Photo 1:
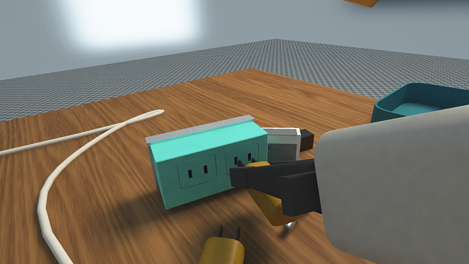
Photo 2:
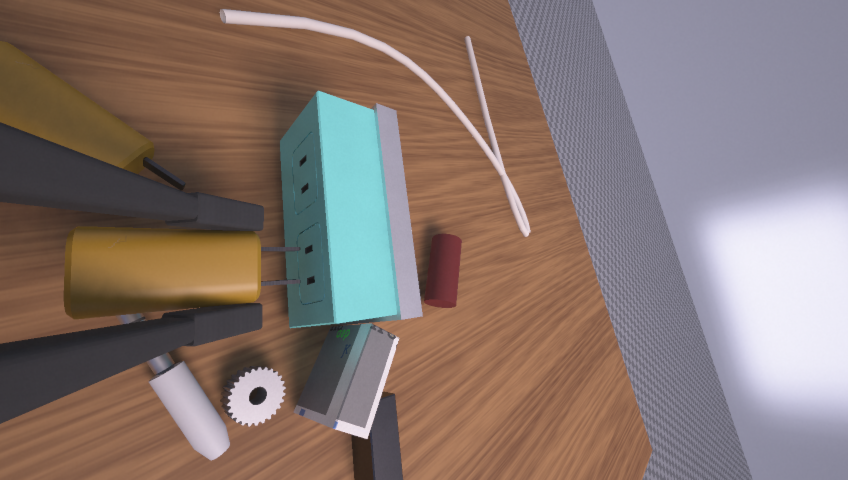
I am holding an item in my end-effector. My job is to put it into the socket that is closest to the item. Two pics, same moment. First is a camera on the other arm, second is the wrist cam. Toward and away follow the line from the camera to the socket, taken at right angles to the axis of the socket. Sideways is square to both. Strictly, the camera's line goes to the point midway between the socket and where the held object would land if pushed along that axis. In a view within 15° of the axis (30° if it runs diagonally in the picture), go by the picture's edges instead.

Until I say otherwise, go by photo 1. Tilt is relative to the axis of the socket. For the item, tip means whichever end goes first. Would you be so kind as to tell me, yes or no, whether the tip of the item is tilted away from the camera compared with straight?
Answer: No
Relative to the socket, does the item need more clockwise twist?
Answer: No.
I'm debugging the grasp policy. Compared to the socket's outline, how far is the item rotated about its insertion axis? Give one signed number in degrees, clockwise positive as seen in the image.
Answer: 10°
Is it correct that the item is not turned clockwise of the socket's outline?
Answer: No
